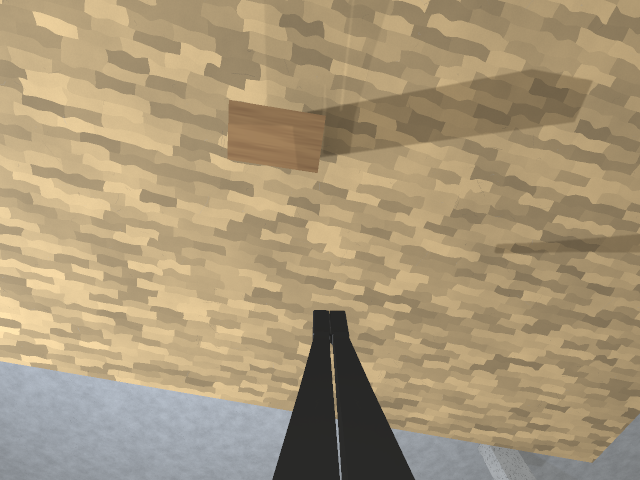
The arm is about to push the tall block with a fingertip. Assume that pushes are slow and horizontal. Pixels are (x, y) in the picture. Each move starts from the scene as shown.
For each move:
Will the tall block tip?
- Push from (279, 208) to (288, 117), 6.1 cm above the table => Yes
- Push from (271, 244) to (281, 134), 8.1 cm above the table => Yes
